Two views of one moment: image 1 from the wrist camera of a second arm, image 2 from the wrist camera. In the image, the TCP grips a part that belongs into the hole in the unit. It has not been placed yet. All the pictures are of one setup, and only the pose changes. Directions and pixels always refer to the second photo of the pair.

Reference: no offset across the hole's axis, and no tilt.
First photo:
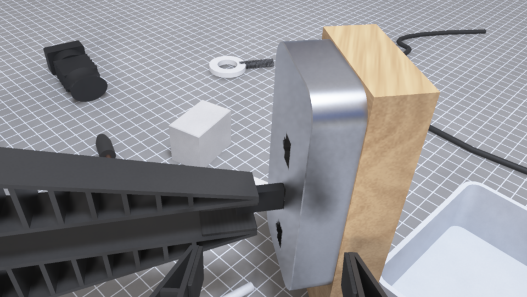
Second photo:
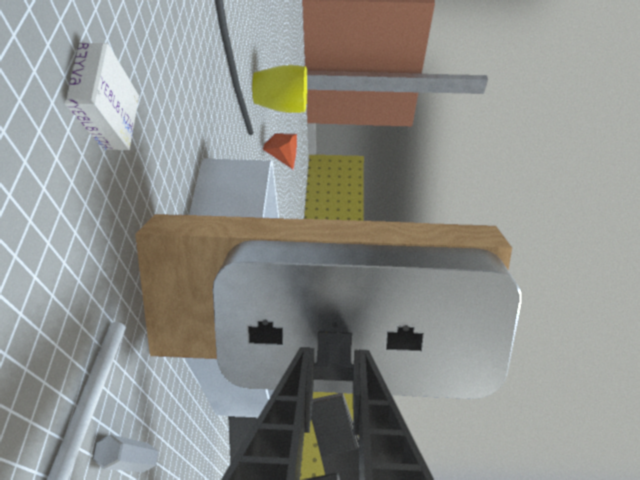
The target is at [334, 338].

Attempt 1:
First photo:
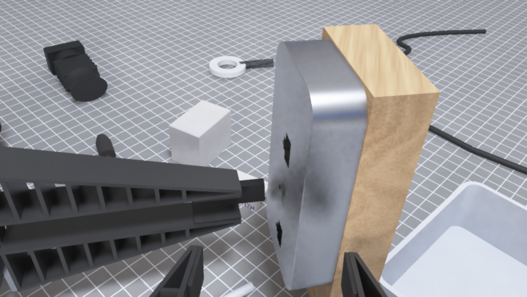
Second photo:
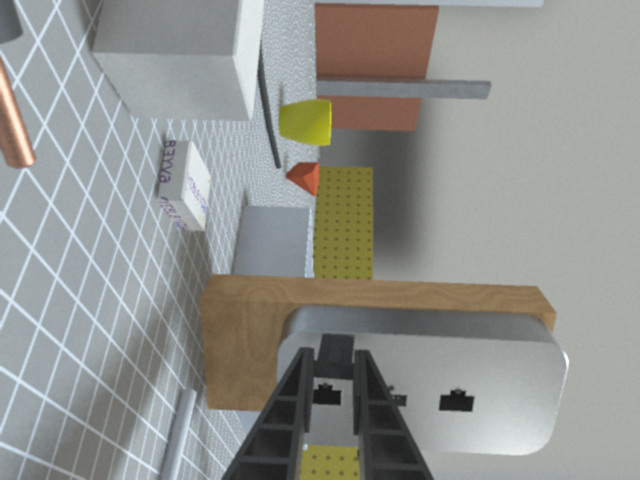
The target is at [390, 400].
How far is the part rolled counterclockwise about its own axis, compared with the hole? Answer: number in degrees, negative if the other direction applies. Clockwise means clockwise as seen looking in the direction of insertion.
0.0
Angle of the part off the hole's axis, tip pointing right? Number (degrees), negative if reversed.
3.1
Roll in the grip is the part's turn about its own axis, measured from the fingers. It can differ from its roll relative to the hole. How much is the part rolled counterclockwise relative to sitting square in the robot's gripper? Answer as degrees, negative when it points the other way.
-0.1
